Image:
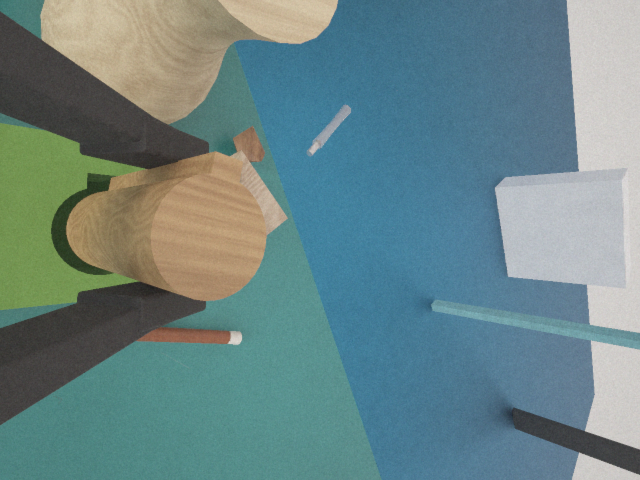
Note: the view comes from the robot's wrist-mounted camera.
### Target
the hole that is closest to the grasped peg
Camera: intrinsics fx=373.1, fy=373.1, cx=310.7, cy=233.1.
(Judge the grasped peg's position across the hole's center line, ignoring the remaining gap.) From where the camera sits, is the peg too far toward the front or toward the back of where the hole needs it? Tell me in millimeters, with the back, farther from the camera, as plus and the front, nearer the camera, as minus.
+2.9 mm
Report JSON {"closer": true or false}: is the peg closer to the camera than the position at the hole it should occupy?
{"closer": false}
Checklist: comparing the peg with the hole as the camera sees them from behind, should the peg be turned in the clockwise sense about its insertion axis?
No
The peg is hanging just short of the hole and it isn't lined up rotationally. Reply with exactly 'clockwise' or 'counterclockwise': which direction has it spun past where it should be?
clockwise
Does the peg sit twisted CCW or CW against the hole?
It sits twisted 10° CW.
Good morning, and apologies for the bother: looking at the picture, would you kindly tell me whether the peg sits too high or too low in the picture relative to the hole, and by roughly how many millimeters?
Too high, by 0.9 mm
